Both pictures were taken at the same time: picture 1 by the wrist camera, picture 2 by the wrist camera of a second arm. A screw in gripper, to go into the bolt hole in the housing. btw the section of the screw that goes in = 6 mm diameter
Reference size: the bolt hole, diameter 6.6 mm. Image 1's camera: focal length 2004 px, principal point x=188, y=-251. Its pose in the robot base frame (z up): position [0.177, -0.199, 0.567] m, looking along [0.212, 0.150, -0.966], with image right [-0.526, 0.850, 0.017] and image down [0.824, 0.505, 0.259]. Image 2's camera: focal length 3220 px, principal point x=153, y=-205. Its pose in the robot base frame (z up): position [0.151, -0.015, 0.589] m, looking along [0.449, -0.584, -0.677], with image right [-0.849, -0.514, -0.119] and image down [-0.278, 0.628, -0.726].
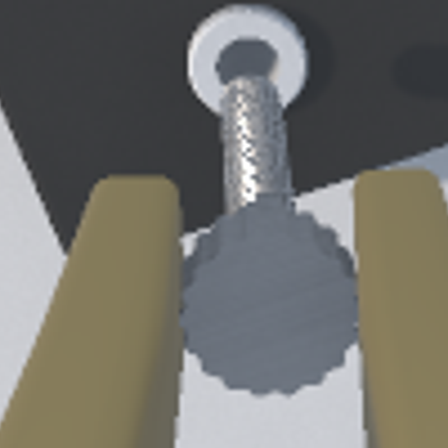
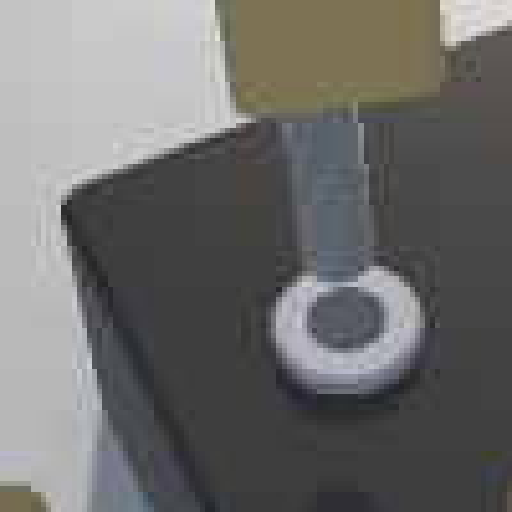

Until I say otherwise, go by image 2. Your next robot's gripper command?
It's lined up and straight, so slide it straight in.
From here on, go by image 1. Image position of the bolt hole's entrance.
x=248, y=67
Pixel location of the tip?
x=250, y=100
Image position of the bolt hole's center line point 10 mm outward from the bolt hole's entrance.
x=253, y=110
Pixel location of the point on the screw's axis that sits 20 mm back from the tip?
x=259, y=200
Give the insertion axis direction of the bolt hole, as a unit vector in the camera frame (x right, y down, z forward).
[-0.02, -0.26, 0.97]
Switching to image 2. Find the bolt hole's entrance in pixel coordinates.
x=346, y=319
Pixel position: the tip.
x=338, y=256
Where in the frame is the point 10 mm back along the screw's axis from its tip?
x=327, y=173
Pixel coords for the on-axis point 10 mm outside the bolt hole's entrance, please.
x=336, y=240
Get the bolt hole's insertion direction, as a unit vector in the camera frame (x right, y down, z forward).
[0.12, 0.73, 0.68]
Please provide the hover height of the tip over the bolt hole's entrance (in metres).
0.0079
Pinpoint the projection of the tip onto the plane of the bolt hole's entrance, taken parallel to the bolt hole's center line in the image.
x=346, y=317
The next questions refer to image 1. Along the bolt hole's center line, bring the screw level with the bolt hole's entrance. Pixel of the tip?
x=246, y=67
